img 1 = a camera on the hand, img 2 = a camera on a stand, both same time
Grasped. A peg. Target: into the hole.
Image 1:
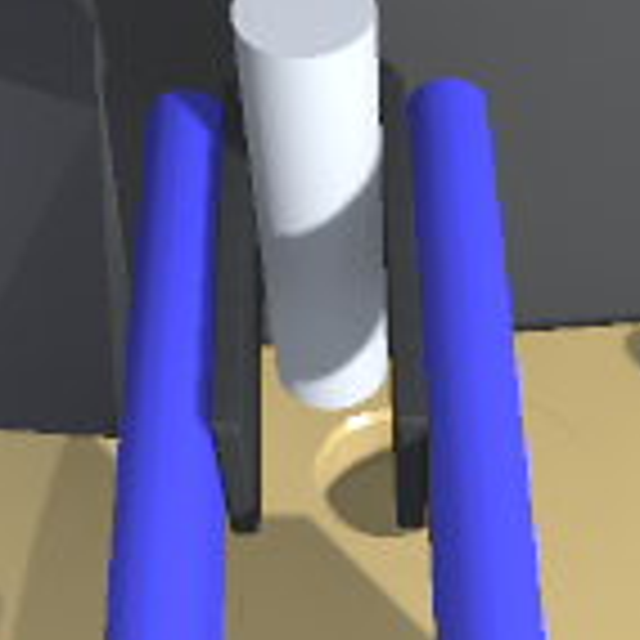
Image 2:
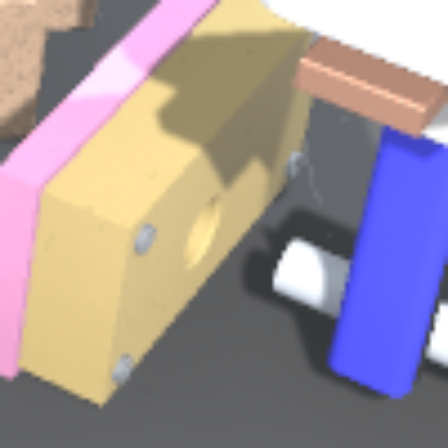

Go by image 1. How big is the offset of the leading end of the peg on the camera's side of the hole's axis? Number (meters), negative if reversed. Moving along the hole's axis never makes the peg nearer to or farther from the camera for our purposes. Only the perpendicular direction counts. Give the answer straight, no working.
-0.0035
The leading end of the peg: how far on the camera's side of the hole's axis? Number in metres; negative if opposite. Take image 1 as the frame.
-0.0035
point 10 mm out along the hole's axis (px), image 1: [387, 422]
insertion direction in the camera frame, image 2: [-0.85, -0.38, 0.37]
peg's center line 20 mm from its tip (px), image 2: [381, 306]
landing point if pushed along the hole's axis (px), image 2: [212, 232]
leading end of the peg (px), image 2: [285, 264]
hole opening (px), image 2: [202, 232]
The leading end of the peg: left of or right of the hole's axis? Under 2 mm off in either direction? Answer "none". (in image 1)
left
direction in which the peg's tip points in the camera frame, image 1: [0.05, 0.73, 0.68]
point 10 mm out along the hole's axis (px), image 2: [249, 253]
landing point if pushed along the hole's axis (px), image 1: [338, 446]
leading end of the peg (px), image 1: [331, 363]
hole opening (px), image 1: [388, 472]
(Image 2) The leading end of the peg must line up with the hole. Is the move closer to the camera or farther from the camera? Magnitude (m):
0.0061 m closer
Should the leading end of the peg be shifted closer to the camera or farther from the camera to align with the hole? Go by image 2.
closer
